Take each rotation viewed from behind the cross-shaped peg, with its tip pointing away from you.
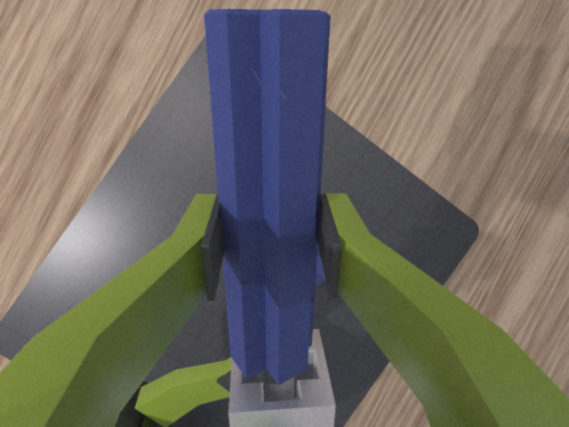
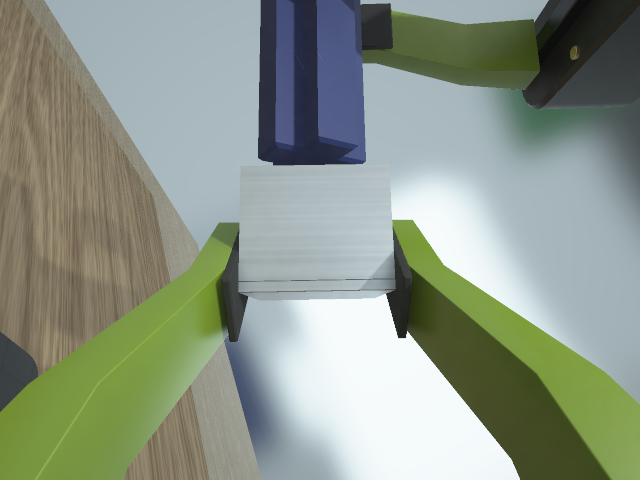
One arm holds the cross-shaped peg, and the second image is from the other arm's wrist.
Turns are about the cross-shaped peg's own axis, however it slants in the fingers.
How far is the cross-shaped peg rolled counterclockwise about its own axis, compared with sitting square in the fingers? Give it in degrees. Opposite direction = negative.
32
